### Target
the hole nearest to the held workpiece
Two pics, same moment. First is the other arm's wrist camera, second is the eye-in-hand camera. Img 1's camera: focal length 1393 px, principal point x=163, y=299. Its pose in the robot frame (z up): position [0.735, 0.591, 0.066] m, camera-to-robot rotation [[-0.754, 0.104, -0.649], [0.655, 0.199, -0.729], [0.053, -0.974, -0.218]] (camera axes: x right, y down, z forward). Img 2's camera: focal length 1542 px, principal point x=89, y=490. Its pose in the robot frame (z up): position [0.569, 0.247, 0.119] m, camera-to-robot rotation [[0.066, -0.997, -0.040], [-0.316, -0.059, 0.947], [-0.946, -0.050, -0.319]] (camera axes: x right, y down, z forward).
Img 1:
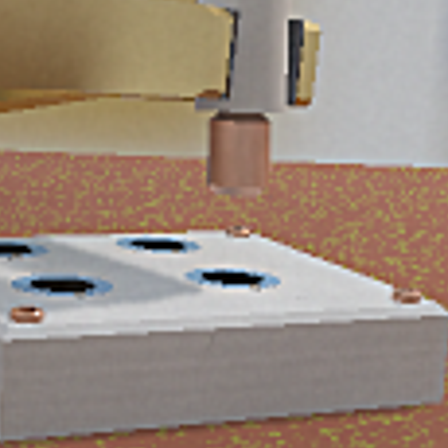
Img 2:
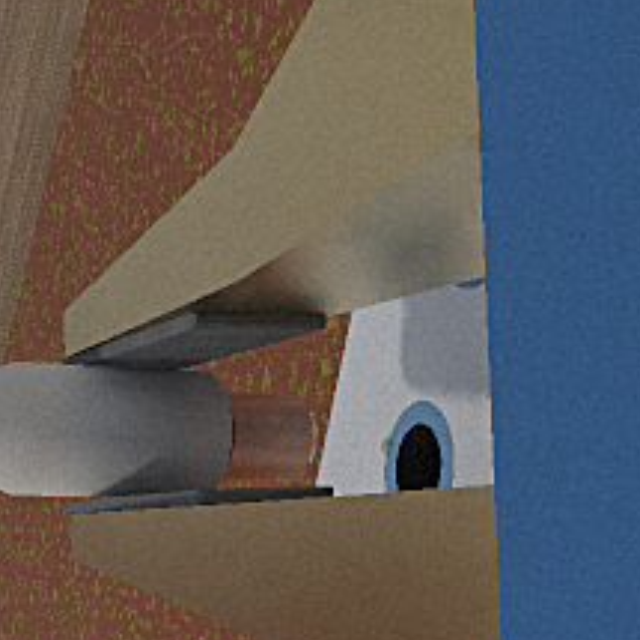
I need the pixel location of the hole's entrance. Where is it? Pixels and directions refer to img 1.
x=232, y=278

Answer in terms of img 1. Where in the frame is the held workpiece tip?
x=237, y=194

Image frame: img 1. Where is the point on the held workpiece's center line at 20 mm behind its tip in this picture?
x=241, y=75

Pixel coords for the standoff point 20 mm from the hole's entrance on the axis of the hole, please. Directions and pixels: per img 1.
x=239, y=164

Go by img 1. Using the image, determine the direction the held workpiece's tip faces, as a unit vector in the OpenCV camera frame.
[-0.02, 0.99, 0.14]

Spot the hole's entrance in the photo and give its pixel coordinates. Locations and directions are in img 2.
x=418, y=467

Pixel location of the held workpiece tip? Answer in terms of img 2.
x=301, y=438

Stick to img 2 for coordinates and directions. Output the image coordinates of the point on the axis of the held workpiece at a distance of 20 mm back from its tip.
x=158, y=433

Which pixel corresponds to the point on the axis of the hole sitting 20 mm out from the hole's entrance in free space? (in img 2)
x=275, y=458

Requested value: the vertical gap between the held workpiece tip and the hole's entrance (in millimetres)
15.3

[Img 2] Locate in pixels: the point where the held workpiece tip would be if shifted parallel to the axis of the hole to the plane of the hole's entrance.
x=409, y=445

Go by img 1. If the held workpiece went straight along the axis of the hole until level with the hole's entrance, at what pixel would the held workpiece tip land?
x=231, y=282

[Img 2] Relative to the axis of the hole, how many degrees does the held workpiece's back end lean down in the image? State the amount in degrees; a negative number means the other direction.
2

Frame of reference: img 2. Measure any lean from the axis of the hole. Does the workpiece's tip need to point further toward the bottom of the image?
Yes

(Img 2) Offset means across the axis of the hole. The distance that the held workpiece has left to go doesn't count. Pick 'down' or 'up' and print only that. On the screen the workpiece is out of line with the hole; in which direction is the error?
up

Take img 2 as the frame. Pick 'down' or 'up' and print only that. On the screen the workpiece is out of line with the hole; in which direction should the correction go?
down

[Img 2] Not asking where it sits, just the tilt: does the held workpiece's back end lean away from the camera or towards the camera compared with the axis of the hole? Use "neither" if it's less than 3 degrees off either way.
Towards

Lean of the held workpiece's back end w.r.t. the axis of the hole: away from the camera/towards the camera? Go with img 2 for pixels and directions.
Towards

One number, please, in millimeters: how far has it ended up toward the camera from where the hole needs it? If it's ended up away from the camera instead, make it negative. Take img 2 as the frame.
-2.6 mm

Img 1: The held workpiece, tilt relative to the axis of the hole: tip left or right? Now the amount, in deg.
2 degrees right

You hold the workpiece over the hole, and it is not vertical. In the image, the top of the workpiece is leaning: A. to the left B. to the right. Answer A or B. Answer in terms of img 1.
A
